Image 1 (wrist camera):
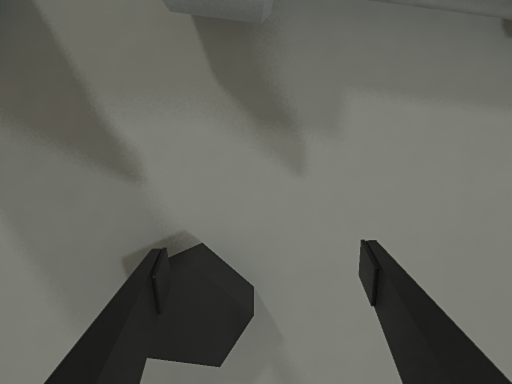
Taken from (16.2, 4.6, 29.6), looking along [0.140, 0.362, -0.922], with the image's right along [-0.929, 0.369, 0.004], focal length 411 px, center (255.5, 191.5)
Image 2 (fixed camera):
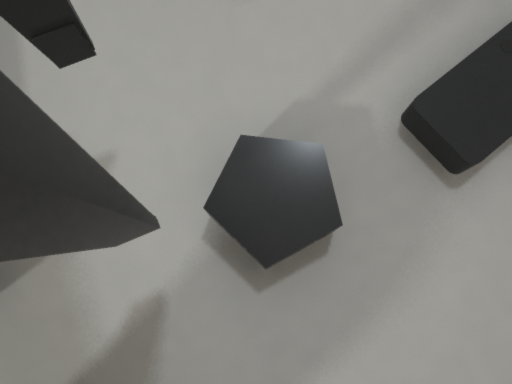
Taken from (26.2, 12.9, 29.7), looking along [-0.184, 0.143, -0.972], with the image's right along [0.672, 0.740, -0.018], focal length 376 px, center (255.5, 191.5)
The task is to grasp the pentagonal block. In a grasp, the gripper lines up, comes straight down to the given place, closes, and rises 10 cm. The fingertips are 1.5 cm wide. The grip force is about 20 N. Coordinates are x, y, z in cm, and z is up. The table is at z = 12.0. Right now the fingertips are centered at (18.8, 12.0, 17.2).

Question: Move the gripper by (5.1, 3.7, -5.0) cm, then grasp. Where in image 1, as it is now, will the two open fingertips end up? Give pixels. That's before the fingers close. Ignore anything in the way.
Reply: (130, 299) and (260, 294)

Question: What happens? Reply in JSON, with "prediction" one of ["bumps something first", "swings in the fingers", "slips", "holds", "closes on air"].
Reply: {"prediction": "holds"}

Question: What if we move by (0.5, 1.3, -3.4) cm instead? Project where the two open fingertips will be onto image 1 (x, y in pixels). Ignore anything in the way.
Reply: (186, 249) and (337, 243)

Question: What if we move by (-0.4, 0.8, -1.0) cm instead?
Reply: (193, 262) and (369, 255)

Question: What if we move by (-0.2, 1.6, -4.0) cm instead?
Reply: (206, 242) and (353, 236)
